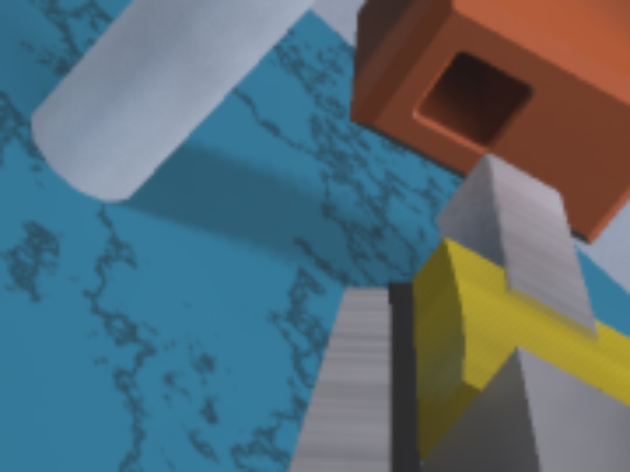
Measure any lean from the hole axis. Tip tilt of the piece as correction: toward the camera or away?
As correction, the tip should be tilted 4.8° toward the camera.
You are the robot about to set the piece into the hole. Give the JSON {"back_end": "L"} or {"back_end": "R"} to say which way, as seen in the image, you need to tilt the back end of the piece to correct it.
{"back_end": "L"}
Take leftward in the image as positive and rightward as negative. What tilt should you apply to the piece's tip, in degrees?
-3.1°
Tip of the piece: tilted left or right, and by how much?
Left by 3.1°
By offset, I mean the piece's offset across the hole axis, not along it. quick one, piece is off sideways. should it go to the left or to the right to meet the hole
to the left
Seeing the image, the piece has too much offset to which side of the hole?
The right
